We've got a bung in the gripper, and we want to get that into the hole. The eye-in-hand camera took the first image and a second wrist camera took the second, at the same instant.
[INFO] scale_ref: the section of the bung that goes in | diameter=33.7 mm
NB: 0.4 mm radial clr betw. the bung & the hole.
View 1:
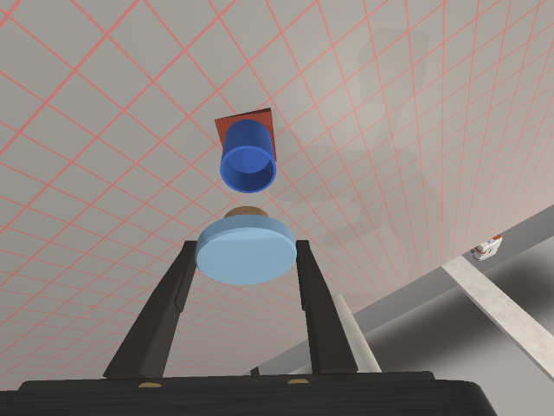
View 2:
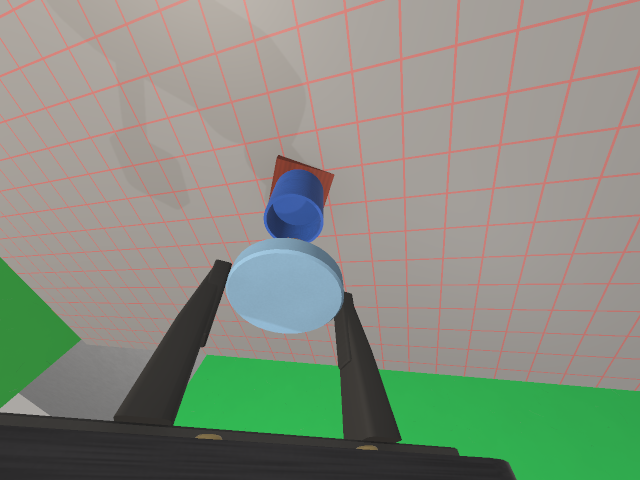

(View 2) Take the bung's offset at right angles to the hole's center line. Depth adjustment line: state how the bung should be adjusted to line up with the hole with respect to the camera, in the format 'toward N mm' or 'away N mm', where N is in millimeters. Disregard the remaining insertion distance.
away 4.6 mm
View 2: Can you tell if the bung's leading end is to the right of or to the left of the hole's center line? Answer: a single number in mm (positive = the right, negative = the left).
2.6
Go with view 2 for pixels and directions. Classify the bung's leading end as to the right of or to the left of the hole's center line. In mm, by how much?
Right, 2.6 mm
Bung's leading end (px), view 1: (246, 222)
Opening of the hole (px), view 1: (248, 171)
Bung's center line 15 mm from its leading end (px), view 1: (247, 245)
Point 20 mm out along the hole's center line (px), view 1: (248, 190)
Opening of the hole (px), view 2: (293, 221)
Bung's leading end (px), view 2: (291, 260)
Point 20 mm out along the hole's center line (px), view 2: (290, 239)
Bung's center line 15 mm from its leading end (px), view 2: (287, 281)
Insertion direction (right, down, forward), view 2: [0.02, -0.57, 0.82]
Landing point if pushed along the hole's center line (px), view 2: (298, 216)
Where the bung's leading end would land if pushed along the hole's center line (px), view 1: (246, 177)
